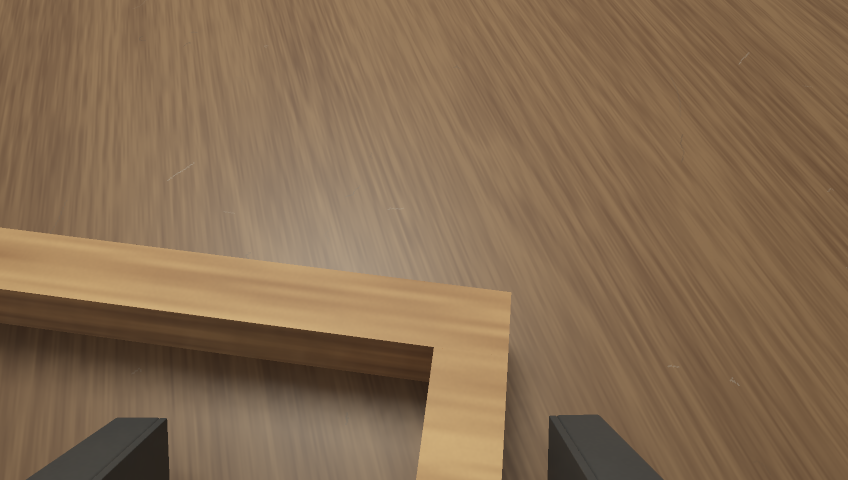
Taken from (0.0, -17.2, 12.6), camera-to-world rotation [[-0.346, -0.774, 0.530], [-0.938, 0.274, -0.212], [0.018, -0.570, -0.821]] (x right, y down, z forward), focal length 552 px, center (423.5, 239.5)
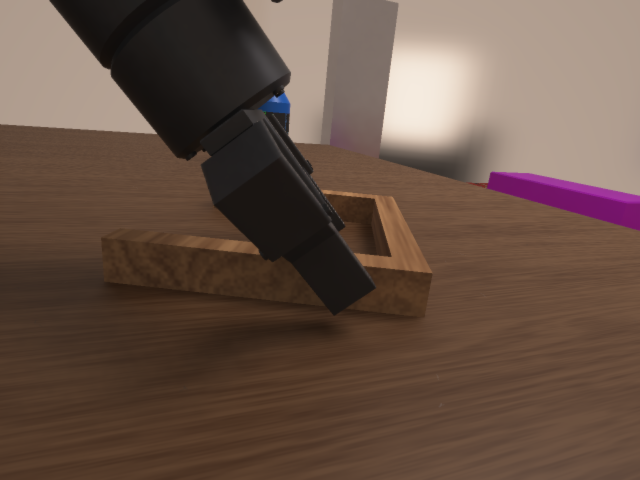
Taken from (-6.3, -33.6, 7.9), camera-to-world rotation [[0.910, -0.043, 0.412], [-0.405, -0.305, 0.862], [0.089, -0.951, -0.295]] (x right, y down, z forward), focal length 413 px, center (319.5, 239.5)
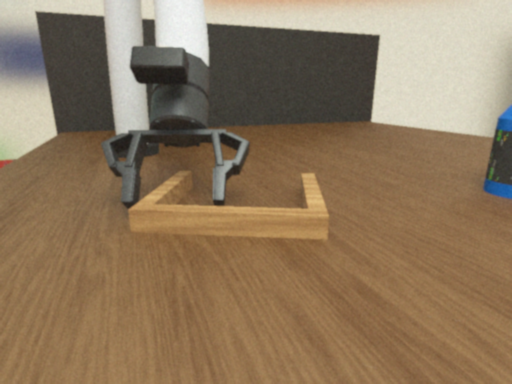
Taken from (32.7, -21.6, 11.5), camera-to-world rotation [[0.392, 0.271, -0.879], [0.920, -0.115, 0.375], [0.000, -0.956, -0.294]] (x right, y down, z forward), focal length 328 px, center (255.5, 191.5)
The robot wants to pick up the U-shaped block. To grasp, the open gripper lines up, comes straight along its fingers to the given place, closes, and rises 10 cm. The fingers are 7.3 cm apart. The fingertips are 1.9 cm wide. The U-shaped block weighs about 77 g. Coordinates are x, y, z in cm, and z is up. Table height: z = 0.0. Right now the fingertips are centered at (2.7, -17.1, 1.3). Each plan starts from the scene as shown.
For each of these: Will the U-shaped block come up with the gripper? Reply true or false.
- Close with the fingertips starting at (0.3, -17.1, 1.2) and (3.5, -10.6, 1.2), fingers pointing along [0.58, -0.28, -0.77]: false
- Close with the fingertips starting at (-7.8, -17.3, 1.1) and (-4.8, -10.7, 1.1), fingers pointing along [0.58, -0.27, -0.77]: true
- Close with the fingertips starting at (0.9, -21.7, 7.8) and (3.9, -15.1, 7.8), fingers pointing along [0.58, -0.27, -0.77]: false
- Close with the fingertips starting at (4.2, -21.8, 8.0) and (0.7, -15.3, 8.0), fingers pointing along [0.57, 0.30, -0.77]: false
